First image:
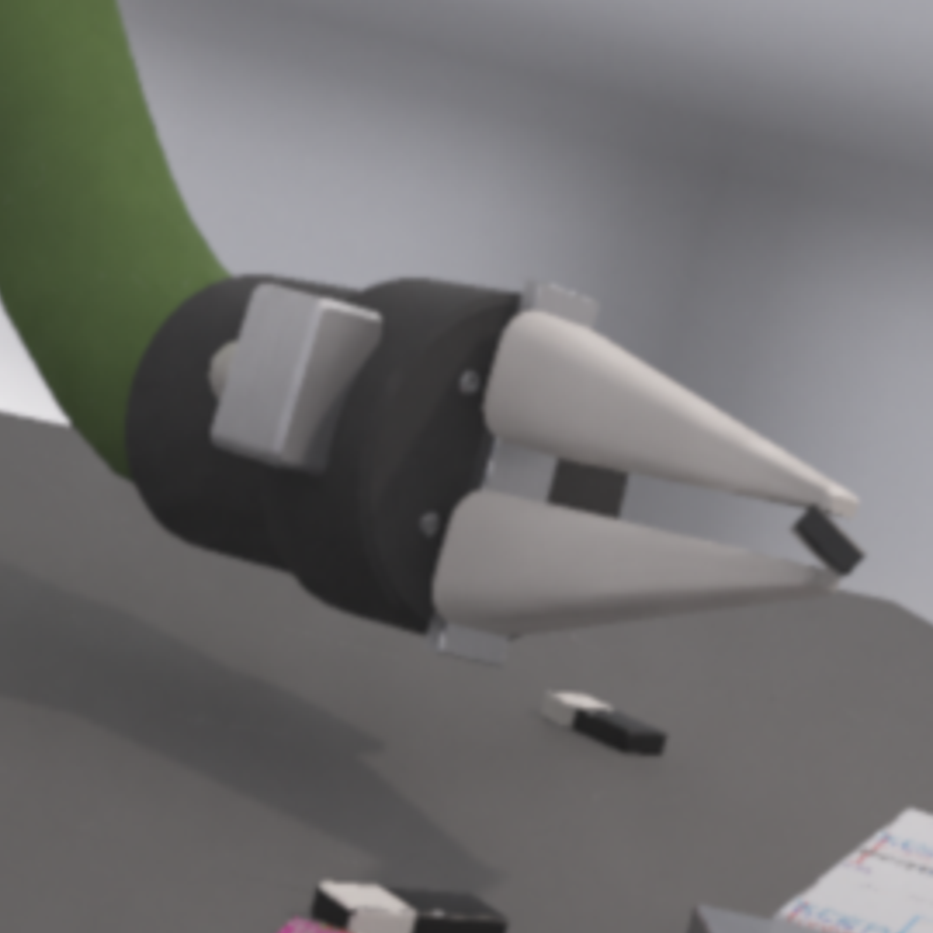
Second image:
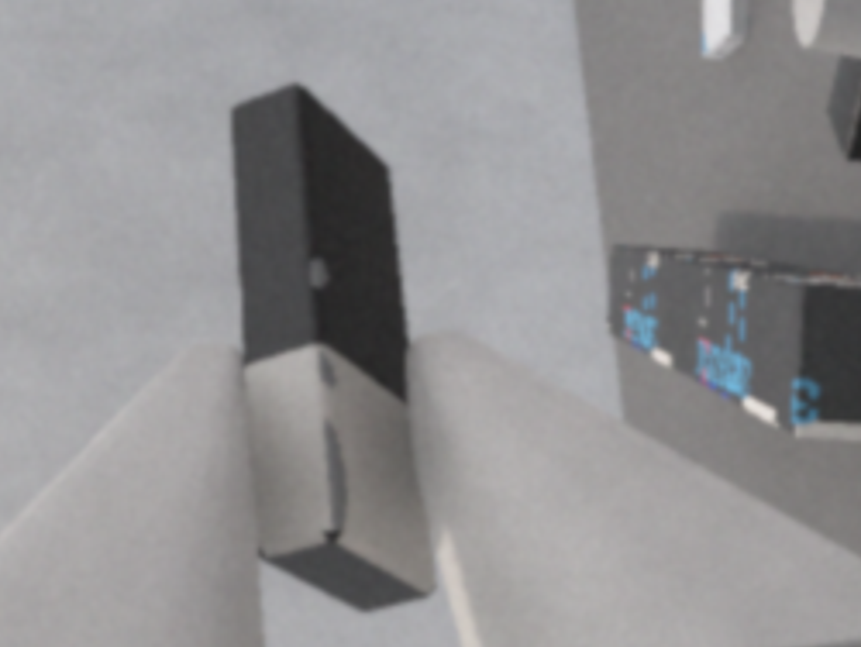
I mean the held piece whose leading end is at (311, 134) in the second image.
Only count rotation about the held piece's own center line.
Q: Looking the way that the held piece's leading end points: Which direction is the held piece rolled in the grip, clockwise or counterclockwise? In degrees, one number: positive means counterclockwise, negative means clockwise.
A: +30

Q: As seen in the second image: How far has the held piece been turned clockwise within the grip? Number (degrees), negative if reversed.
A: -30

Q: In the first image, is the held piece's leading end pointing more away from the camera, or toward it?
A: Toward

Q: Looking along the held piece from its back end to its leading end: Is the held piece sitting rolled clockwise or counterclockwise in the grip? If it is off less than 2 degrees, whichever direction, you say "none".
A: Counterclockwise

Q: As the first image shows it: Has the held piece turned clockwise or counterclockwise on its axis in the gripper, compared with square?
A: Clockwise
